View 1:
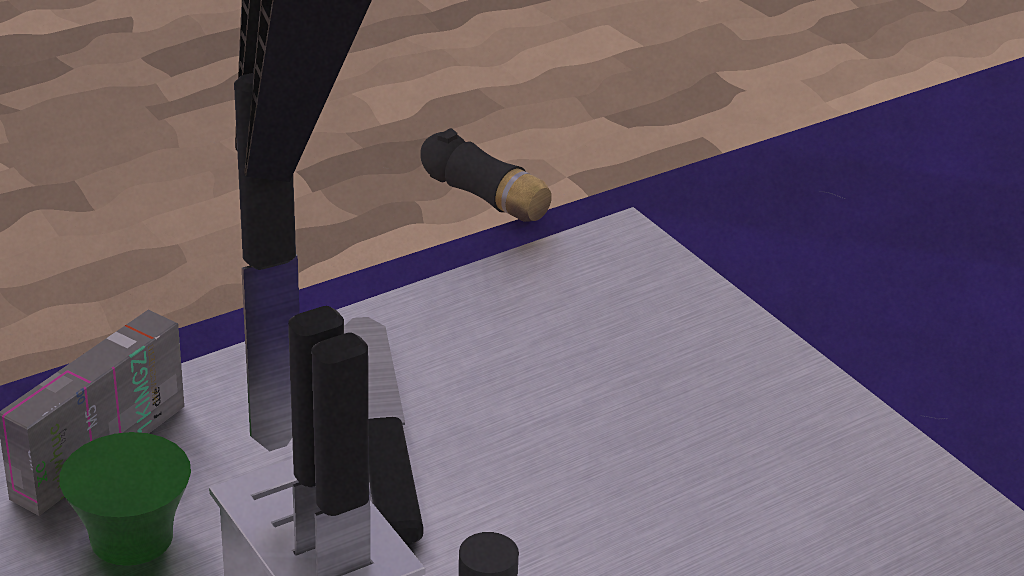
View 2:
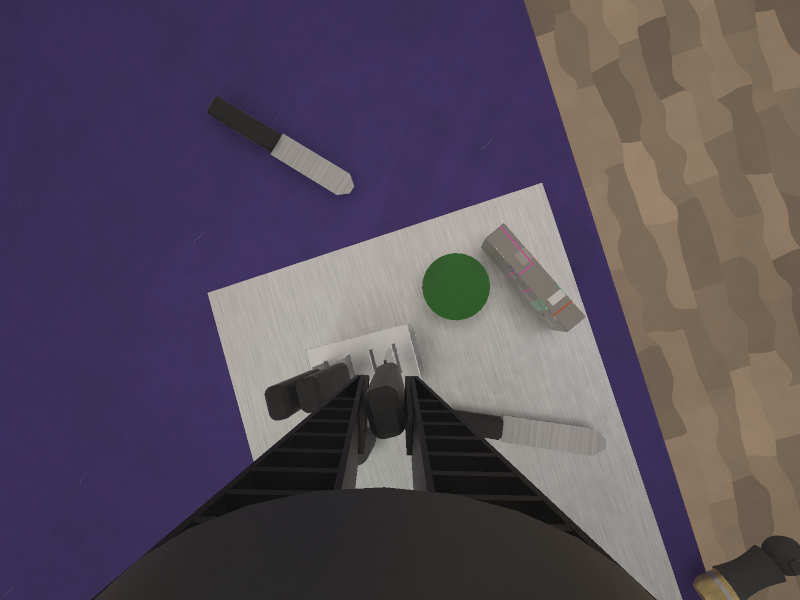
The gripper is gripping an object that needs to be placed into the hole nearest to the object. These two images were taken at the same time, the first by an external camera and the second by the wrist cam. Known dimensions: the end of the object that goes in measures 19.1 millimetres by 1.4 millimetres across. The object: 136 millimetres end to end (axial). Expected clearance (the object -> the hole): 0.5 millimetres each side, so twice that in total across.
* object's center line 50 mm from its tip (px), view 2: (391, 373)
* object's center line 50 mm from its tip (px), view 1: (272, 320)
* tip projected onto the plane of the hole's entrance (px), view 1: (279, 488)
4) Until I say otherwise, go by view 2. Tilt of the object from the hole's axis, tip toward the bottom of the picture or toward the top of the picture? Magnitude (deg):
up, 1°
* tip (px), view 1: (277, 448)
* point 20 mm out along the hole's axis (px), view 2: (393, 362)
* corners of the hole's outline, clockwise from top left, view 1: (251, 495), (304, 476), (307, 480), (254, 499)
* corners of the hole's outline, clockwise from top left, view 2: (391, 344), (394, 343), (402, 373), (398, 374)
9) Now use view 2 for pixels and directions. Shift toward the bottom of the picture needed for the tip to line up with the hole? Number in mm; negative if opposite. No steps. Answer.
0
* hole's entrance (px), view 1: (279, 487)
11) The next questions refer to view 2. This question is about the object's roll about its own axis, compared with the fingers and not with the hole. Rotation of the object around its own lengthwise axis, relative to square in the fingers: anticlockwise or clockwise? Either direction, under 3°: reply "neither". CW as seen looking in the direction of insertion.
anticlockwise
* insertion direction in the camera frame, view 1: [-0.04, 0.82, 0.58]
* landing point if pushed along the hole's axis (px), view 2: (396, 358)
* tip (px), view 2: (393, 361)
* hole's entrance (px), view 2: (396, 358)
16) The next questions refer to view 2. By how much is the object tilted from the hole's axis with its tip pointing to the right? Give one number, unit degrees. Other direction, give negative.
-6
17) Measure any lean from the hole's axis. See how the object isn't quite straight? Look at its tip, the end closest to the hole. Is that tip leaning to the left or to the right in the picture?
Left
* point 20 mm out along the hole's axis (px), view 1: (277, 442)
